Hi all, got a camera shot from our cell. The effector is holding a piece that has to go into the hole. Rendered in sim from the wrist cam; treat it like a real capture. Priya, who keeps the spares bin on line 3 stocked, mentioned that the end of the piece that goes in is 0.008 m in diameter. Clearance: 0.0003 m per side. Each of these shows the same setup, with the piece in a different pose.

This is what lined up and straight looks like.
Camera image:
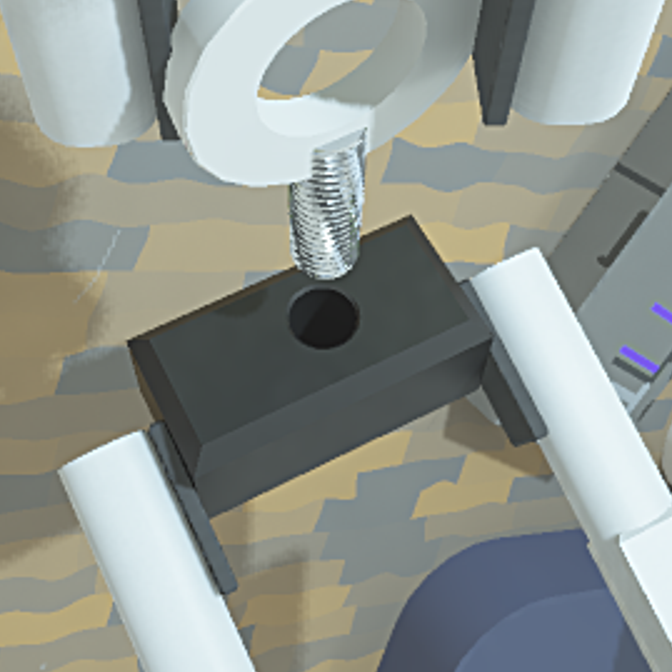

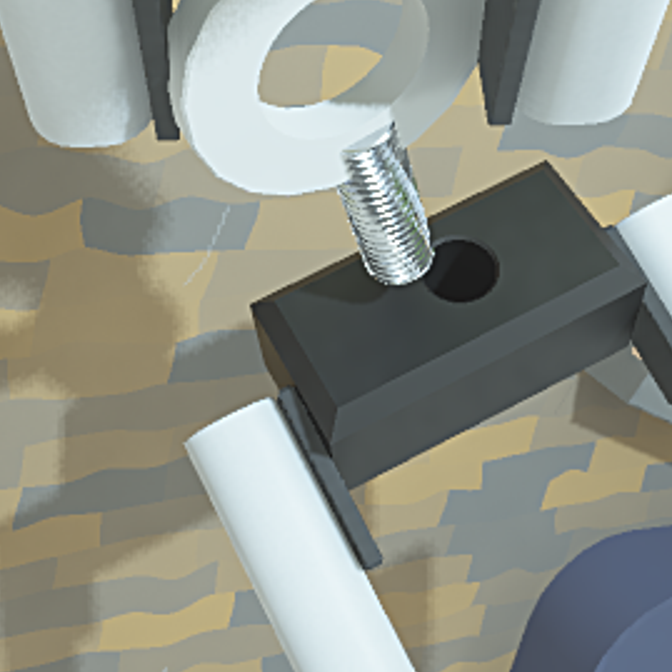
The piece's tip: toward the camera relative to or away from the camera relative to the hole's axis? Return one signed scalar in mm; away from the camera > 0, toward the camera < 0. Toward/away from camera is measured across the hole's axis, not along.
-2.2

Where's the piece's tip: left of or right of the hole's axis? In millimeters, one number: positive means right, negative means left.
-6.7

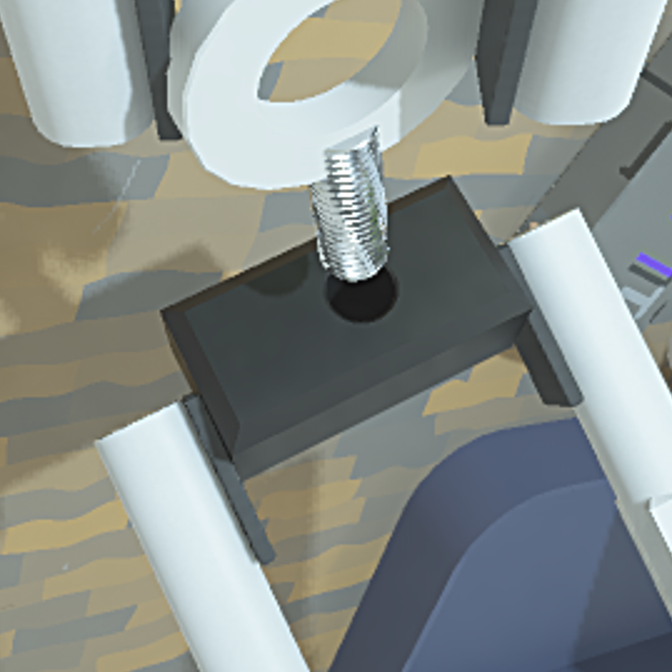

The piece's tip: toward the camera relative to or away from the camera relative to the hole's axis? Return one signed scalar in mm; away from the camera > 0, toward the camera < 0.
-0.6

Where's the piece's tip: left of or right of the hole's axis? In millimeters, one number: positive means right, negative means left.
-1.4

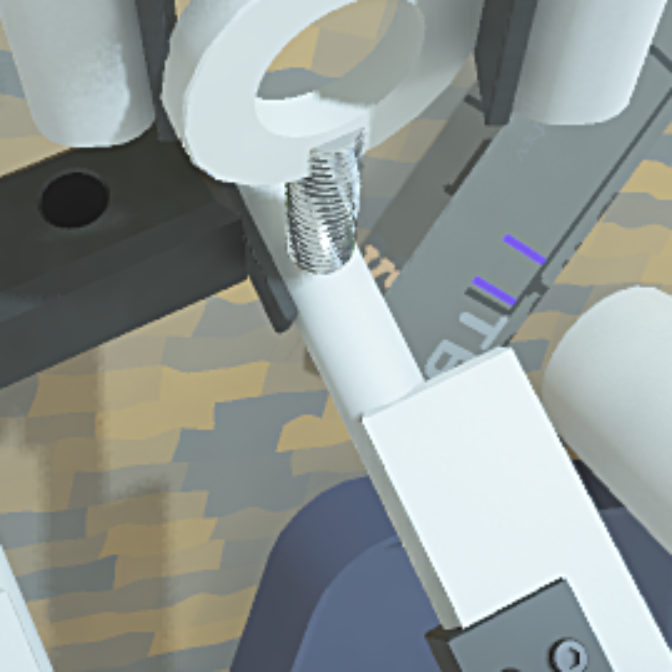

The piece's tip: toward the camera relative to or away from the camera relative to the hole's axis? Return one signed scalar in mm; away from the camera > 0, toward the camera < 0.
-18.2

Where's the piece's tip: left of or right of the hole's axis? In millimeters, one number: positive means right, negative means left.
28.5

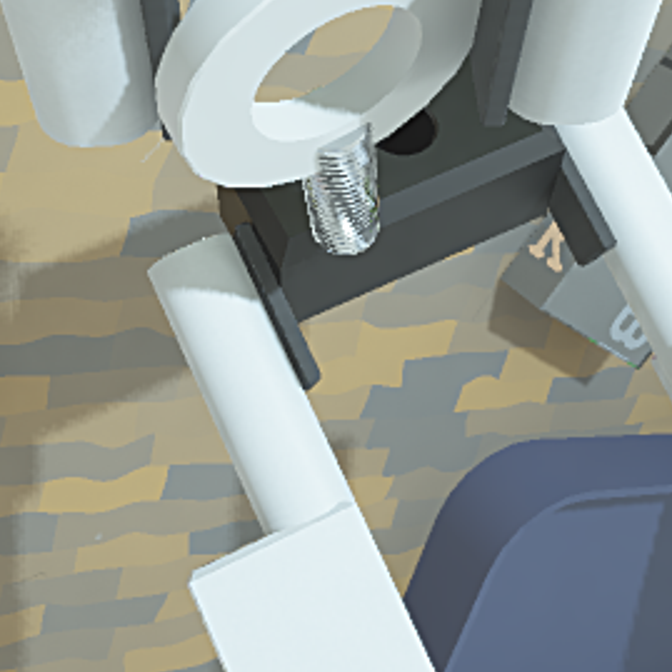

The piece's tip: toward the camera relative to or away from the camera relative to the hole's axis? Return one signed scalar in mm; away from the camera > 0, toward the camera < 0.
-21.9

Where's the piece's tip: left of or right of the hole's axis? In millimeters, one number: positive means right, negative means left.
-5.8

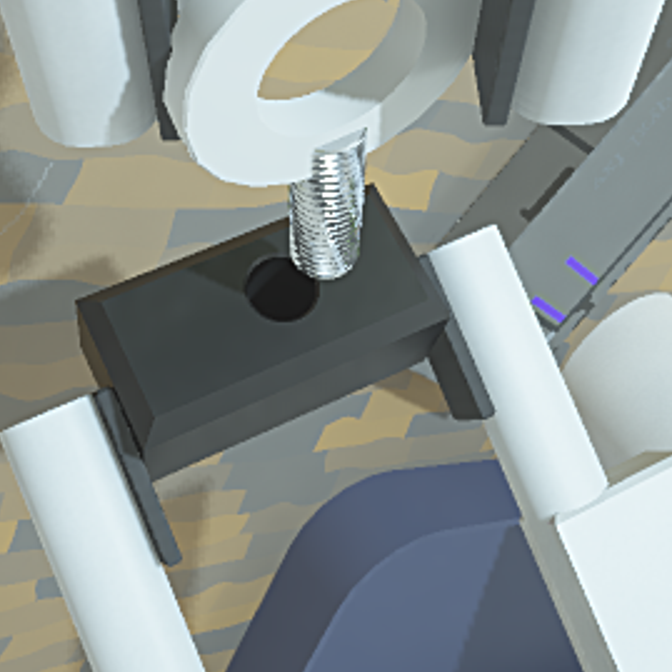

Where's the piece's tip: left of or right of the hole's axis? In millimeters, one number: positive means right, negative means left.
3.6

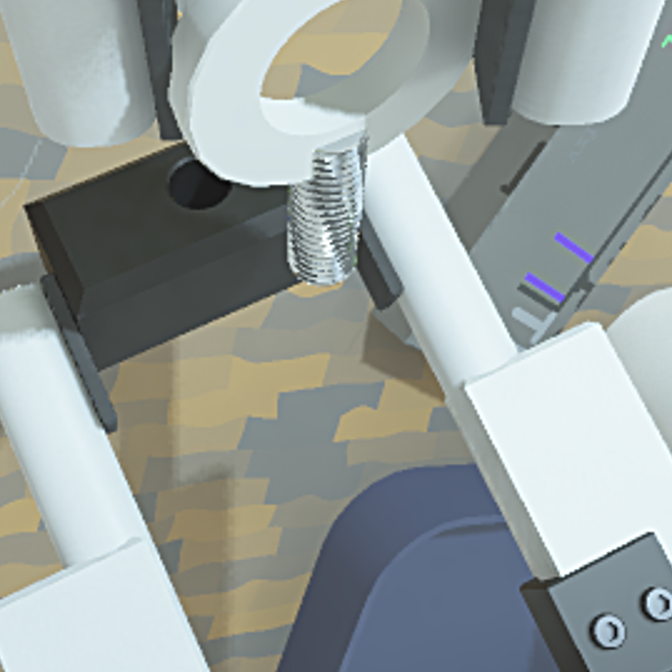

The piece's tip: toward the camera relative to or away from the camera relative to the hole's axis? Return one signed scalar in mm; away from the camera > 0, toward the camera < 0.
-25.6

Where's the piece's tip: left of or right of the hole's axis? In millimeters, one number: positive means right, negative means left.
14.8

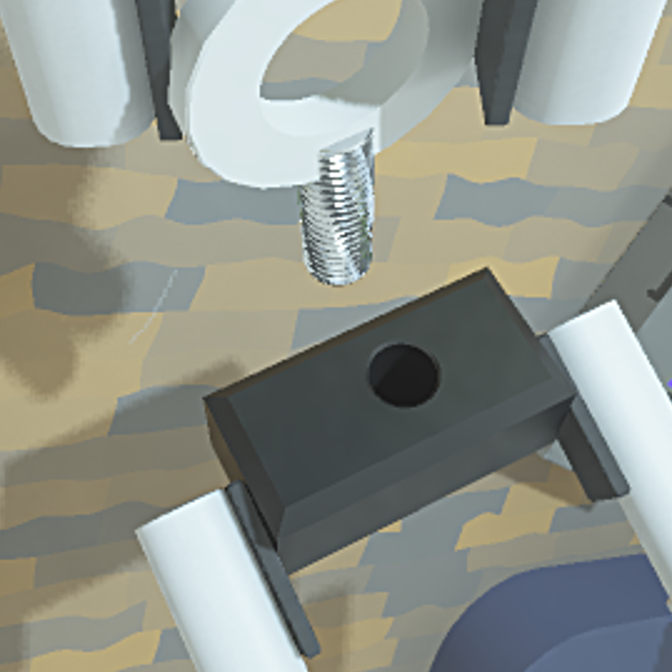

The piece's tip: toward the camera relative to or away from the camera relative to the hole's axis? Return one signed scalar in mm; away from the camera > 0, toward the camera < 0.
4.7

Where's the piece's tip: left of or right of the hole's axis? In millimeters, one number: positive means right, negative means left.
-9.0
